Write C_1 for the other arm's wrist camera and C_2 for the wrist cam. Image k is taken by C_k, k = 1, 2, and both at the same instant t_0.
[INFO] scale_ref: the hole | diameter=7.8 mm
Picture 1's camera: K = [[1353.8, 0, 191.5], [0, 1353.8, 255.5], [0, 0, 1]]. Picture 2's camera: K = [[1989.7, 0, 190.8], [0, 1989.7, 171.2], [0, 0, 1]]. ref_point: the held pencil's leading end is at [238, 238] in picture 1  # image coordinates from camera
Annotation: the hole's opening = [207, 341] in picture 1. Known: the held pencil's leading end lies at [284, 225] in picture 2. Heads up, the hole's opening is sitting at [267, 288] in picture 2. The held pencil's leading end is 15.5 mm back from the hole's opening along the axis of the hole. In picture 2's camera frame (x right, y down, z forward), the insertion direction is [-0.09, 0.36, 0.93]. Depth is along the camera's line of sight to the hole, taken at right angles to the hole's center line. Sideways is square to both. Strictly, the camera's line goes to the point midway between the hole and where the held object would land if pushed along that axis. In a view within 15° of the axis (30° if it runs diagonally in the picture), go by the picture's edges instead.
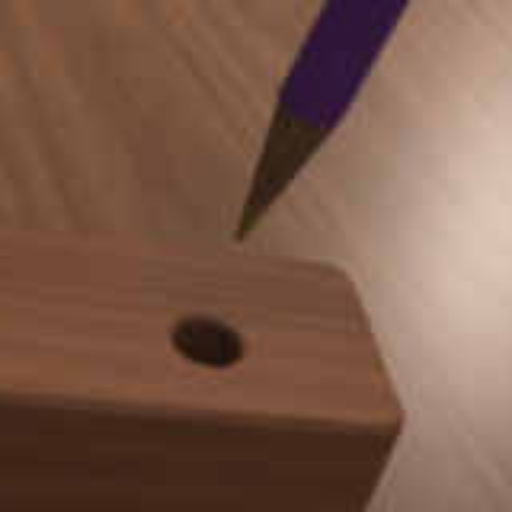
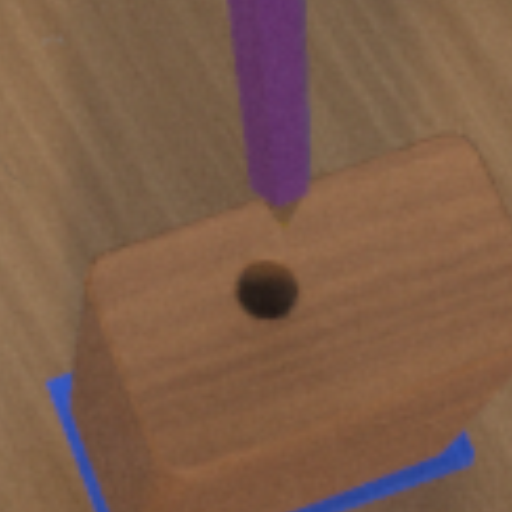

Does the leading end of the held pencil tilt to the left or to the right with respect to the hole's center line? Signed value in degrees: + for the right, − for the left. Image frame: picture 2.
8
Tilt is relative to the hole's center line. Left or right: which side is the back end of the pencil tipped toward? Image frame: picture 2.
Left
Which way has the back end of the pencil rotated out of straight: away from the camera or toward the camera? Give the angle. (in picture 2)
Toward the camera, 4°
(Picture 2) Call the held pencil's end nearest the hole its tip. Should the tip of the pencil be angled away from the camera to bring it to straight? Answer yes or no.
no
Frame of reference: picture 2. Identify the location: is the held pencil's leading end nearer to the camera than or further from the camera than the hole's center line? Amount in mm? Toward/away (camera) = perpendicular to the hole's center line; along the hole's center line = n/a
3 mm further
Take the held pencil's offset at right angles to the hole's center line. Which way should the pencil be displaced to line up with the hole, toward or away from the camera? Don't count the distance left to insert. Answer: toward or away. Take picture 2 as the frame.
toward
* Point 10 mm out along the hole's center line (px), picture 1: [231, 267]
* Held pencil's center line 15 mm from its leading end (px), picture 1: [302, 120]
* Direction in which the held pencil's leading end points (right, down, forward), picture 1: [-0.39, 0.74, 0.55]
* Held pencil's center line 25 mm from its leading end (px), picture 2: [278, 148]
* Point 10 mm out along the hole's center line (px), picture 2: [278, 263]
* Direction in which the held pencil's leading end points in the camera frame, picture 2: [0.07, 0.35, 0.93]
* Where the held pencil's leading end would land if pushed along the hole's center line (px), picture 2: [268, 266]
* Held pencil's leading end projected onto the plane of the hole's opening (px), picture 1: [200, 355]
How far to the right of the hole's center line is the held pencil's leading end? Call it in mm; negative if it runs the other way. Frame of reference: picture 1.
0
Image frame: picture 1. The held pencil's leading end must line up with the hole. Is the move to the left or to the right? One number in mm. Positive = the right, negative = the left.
0
